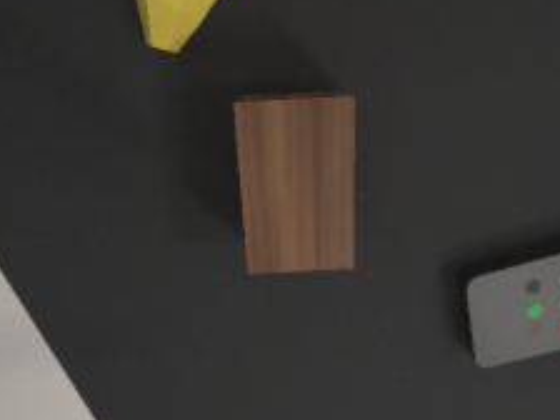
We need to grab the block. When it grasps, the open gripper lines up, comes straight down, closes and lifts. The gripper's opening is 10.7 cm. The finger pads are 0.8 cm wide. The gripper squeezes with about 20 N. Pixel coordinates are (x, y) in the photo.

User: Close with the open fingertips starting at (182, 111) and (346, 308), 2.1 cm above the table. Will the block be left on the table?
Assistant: Yes.
